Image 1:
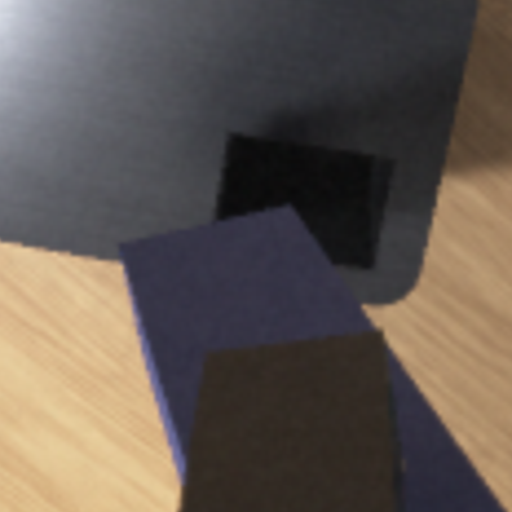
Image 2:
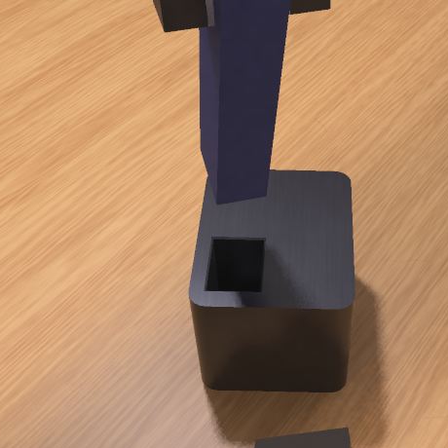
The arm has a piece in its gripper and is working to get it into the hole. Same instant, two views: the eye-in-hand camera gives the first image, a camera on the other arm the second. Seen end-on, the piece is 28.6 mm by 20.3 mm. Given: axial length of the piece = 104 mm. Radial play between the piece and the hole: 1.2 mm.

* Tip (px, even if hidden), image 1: [215, 280]
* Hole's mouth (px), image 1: [303, 204]
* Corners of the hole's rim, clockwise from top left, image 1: [231, 135], [395, 162], [372, 272], [213, 245]
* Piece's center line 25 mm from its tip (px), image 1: [242, 339]
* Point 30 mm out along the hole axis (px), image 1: [299, 271]
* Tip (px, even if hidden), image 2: [232, 173]
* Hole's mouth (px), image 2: [235, 263]
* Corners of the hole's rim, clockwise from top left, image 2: [213, 237], [264, 238], [260, 290], [205, 289]
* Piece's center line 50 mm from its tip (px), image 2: [237, 85]
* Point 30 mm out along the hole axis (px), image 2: [231, 212]
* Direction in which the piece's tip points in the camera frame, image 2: [-0.13, 0.47, 0.87]
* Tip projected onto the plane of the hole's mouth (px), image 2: [237, 241]
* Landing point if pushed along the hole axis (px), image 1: [231, 193]

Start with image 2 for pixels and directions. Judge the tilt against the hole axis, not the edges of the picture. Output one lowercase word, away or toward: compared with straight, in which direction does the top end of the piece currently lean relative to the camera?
toward

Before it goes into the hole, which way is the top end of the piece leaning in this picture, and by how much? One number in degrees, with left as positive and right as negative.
-4°

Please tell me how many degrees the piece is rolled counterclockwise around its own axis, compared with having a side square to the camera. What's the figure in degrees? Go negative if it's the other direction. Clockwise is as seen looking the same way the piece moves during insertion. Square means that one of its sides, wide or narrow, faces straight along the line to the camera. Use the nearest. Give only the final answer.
17

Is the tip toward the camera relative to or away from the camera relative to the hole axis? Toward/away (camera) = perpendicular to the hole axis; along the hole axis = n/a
Away

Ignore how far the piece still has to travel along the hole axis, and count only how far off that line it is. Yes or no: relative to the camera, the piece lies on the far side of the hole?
Yes

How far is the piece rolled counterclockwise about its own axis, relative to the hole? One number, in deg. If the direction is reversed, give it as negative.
19

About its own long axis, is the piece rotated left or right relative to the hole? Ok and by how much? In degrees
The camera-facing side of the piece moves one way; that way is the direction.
Right, 19°

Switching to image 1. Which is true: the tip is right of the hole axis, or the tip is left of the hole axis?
Left
